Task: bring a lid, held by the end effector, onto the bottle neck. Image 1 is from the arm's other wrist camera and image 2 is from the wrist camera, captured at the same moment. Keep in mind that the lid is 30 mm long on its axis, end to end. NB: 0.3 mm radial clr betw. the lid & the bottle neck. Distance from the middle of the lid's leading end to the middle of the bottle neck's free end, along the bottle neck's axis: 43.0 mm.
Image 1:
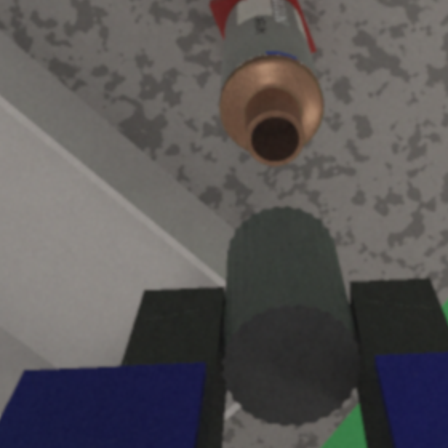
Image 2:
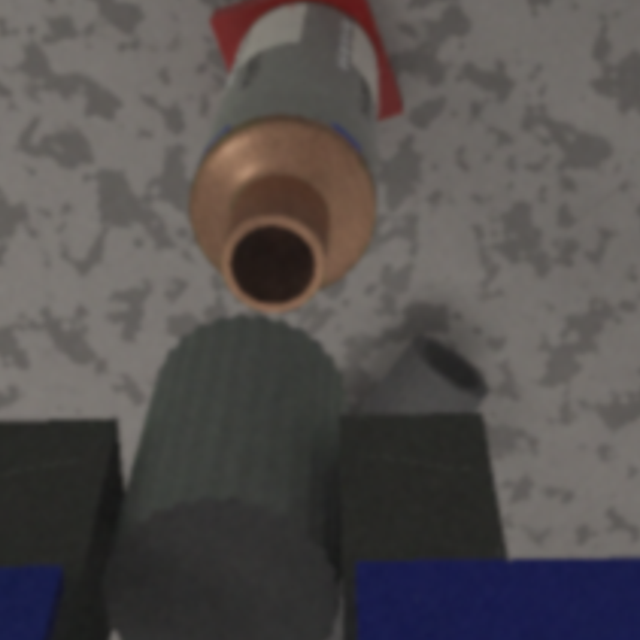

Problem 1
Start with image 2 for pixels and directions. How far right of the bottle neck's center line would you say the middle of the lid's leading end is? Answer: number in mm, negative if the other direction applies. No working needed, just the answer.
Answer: 0.1
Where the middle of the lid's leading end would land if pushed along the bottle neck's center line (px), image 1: (272,154)
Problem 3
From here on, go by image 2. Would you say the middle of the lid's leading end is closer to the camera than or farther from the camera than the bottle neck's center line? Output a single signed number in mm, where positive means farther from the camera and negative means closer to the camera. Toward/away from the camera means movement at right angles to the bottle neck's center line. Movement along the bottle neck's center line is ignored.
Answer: -3.6
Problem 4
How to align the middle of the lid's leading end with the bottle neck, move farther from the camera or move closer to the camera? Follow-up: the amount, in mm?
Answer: 3.6 mm farther
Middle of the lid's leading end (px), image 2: (250,400)
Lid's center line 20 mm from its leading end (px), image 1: (287,322)
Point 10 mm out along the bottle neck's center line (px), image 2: (267,297)
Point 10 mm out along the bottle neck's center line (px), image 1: (277,157)
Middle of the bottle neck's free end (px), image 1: (275,139)
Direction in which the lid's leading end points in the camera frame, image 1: [-0.03, -0.25, 0.97]
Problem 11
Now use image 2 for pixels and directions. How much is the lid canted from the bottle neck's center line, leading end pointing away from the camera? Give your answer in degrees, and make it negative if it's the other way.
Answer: -3
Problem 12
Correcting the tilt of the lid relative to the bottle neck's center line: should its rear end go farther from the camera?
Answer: No
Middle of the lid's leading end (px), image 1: (281,256)
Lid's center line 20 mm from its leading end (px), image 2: (232,520)
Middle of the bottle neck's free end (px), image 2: (272,265)
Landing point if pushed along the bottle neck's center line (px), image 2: (278,239)
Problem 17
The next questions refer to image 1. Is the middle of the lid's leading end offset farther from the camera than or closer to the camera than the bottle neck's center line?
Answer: Farther
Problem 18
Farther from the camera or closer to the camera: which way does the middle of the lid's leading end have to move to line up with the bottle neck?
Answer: Closer
